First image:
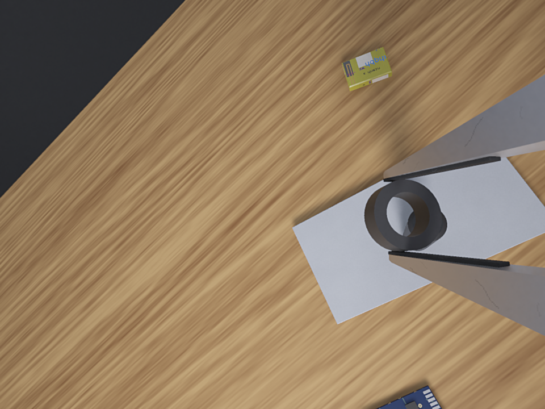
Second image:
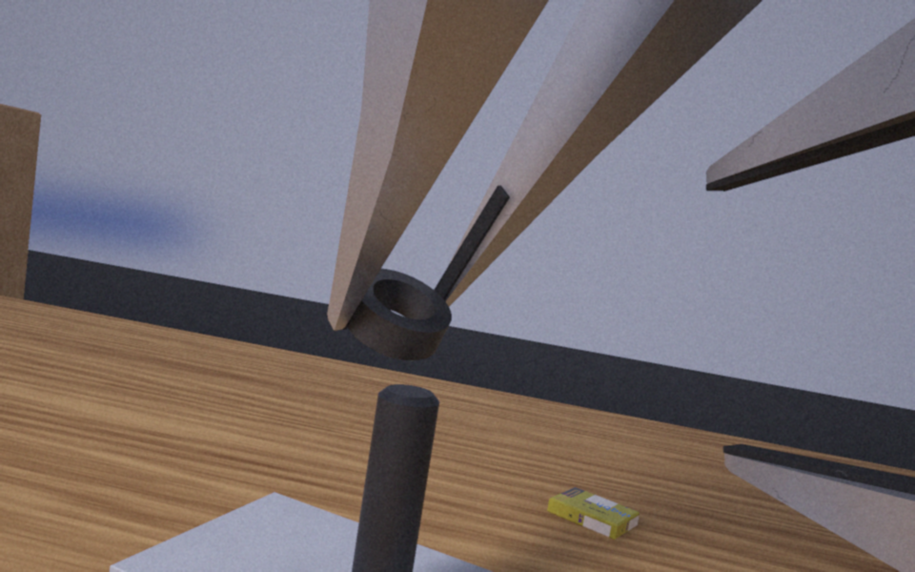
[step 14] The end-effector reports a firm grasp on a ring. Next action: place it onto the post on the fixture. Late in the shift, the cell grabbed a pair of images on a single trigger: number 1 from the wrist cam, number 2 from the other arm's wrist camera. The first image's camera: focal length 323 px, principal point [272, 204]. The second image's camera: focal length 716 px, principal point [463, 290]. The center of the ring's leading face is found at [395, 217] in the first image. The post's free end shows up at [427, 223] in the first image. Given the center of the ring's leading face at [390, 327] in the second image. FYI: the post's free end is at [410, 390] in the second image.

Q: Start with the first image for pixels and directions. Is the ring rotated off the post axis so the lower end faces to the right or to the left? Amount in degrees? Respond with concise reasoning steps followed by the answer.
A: Lower end at [395, 217]
10 mm back along its center line: [410, 213]
If it were straight, that would be at [396, 213]
The difference has a component of 13.8 px to the right
At about 3.06 px/mm, that's 13.8 / 3.06 = 4.5 mm
Its top leans asin(4.5 / 10) = 27° that way, so its lower end points to the left
Final answer: 27° left
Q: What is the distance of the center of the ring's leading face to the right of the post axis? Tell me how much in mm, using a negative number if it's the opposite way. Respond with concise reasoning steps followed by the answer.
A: Lower end at [395, 217], post at [427, 223]
Gap along the axis ≈ 12.6 mm
Pushed straight on, it lands at [395, 222]
Its miss has a component of 32.4 px to the left
Scale that way ≈ 2.64 px/mm
Offset = 32.4 / 2.64 = 12.3 mm
Final answer: -12.3
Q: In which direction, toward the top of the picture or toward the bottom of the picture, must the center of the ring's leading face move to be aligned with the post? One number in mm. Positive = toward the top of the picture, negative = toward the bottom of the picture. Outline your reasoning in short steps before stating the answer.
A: Lower end at [395, 217], post at [427, 223]
Gap along the axis ≈ 12.6 mm
Pushed straight on, it lands at [395, 222]
Its miss has a component of 1.9 px toward the top of the picture
Scale that way ≈ 2.42 px/mm
Offset = 1.9 / 2.42 = 0.8 mm
Final answer: -0.8
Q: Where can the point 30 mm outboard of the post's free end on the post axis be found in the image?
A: [438, 209]
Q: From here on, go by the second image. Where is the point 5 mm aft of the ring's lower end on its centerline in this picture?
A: [398, 311]
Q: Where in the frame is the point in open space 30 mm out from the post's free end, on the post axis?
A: [429, 265]
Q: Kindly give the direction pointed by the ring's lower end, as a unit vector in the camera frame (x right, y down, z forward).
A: [-0.42, 0.80, 0.44]
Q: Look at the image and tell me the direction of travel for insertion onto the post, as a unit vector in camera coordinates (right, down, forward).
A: [-0.16, 0.98, 0.10]
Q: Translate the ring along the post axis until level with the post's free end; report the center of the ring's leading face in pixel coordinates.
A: [383, 376]
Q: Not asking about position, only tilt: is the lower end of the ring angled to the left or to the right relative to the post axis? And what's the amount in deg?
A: 15° left
